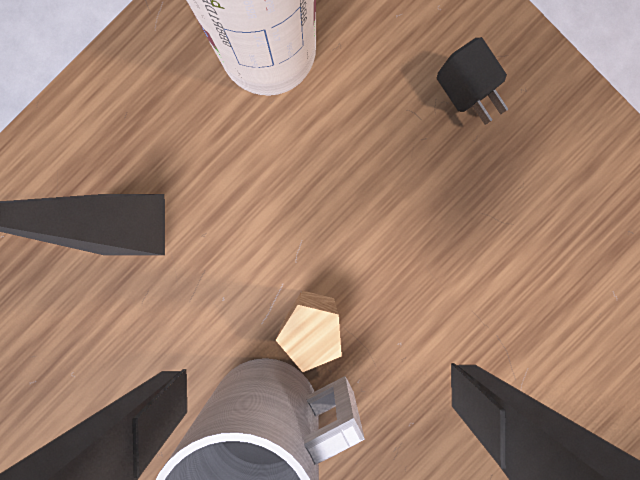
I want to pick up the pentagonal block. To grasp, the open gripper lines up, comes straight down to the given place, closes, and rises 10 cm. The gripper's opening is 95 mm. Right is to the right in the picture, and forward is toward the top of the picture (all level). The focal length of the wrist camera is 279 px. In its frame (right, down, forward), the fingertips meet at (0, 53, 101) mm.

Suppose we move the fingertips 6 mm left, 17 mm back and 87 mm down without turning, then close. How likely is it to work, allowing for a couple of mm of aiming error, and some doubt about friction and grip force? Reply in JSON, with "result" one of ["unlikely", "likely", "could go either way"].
{"result": "likely"}

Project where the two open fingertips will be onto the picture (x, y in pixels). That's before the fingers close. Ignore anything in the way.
(239, 344) and (380, 341)

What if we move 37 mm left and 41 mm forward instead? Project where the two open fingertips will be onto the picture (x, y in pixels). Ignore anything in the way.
(83, 275) and (349, 270)

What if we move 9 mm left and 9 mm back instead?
(162, 416) and (425, 409)

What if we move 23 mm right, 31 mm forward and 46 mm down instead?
(272, 282) and (453, 279)

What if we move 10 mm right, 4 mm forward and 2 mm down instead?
(218, 376) and (476, 370)

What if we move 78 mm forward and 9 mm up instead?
(173, 164) and (465, 160)

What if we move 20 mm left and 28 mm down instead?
(172, 356) and (378, 352)

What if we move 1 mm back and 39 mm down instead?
(224, 349) and (413, 345)

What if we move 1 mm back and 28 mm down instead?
(215, 359) and (422, 354)
